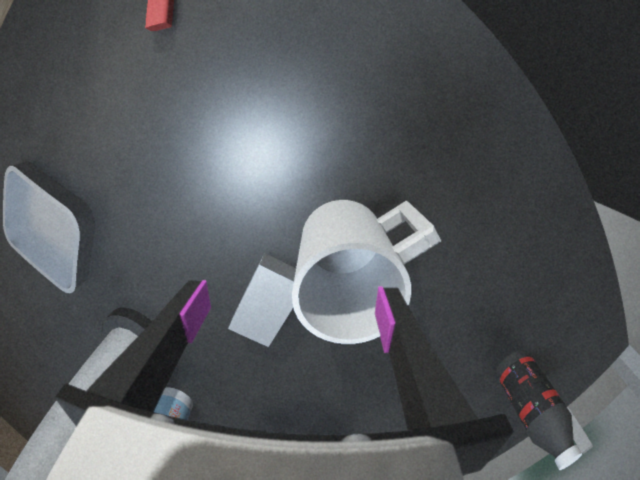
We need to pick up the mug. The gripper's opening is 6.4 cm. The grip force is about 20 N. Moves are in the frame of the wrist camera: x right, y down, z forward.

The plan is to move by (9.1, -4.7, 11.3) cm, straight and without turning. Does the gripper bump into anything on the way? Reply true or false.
true
